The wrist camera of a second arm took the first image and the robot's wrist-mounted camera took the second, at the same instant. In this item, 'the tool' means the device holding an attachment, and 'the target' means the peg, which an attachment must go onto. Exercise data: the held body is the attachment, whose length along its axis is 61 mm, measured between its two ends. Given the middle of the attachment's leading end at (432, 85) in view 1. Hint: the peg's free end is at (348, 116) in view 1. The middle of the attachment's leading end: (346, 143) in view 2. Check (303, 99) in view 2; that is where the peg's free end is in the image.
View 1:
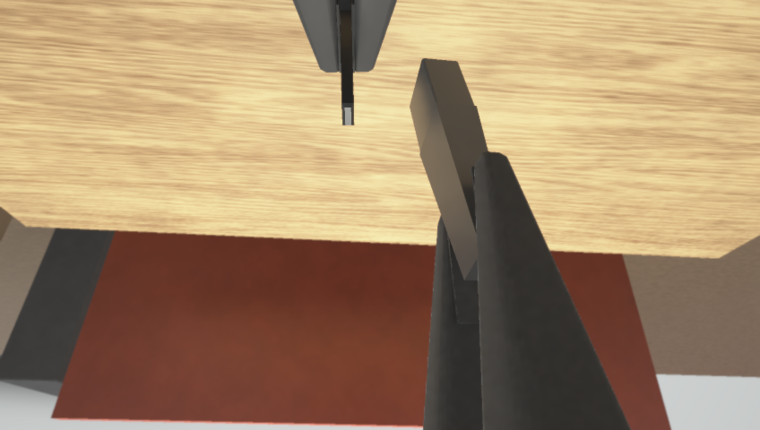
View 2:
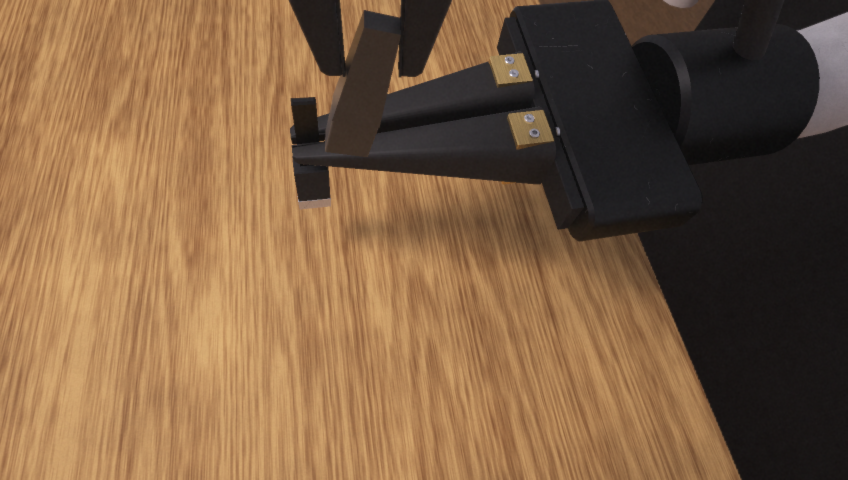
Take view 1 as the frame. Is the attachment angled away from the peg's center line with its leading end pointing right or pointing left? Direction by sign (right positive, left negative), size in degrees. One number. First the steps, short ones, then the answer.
Leading end at (432, 85)
50 mm back along its center line: (475, 224)
If it were straight, that would be at (457, 243)
The difference has a component of 15.3 px right
At about 4.56 px/mm, that's 15.3 / 4.56 = 3.4 mm
Its tail end leans asin(3.4 / 50) = 4° that way, so its leading end points left
Final answer: -4
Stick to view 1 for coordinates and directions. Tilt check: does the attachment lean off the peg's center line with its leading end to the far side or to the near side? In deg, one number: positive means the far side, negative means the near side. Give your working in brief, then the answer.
If it were straight, the attachment would be seen about 45° from end-on
It's seen about 37° from end-on
Its tail end leans 45 - 37 = 8° to the near side, so its leading end points to the far side
Final answer: 8
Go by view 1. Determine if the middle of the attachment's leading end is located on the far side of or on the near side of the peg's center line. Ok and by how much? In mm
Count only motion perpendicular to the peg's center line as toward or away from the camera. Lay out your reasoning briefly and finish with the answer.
View 1: leading end at (432, 85), peg at (348, 116)
View 2: leading end at (346, 143), peg at (303, 99)
Let g be the gap along the axis, d the offset away from view 1's camera, and s the offset to the right in view 1
s ≈ 25.7 mm
In view 1 it looks -8.5 mm out along the axis: 0.74 g + 0.67 d - 0.08 s = -8.5
In view 2 it looks 14.5 mm across the axis (right is positive): -0.99 d + 0.13 s = 14.5
Solving: g = 1.5 mm, d = -11.3 mm
Final answer: 11.3 mm to the near side
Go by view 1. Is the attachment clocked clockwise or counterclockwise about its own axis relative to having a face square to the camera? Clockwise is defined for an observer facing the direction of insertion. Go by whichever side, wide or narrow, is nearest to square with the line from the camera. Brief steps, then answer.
Across its leading end, its midline runs from (415, 83) to (450, 86)
Square to the camera, that would run from (415, 91) to (450, 78)
So it's rolled about 29° clockwise
Final answer: Clockwise
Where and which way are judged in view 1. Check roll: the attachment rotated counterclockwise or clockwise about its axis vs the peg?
Clockwise
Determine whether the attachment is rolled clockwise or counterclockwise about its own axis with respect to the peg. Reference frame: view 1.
Clockwise
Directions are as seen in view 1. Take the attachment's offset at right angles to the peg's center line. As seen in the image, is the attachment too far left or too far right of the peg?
Too far right
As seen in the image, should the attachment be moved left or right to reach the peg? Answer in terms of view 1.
Left
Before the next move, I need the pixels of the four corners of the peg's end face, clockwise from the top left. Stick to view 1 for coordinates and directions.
(344, 107), (351, 107), (351, 125), (345, 125)
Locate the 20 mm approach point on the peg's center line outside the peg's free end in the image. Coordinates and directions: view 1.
(349, 169)
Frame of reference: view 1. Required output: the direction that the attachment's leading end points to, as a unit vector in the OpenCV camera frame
[-0.11, -0.77, 0.62]
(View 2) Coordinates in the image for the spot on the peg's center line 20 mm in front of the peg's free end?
(299, 62)
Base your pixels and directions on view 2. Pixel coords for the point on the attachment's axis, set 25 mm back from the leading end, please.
(358, 102)
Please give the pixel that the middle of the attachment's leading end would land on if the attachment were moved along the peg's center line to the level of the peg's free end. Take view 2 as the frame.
(346, 146)
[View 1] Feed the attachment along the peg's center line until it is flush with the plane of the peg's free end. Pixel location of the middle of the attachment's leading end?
(432, 81)
